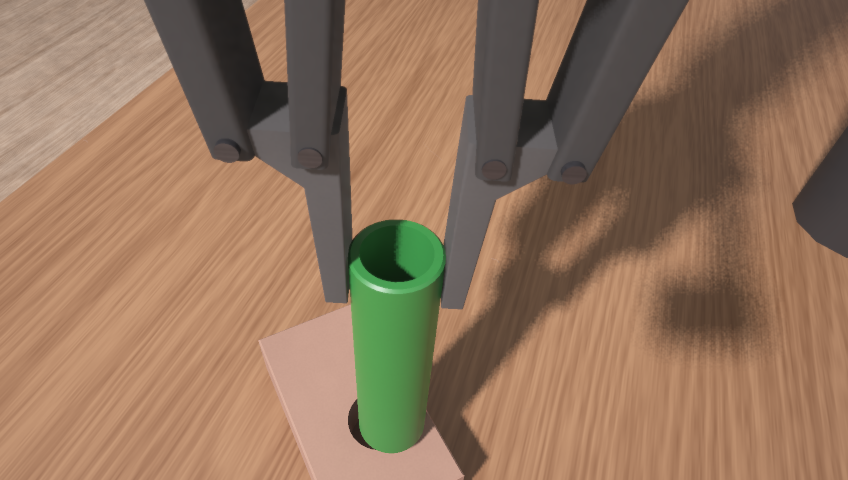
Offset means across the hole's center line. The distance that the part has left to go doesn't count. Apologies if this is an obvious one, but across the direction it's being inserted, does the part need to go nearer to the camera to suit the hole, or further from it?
further
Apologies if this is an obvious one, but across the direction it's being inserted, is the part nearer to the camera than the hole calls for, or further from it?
nearer
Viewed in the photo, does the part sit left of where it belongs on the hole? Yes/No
No
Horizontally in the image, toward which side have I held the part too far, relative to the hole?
The right.
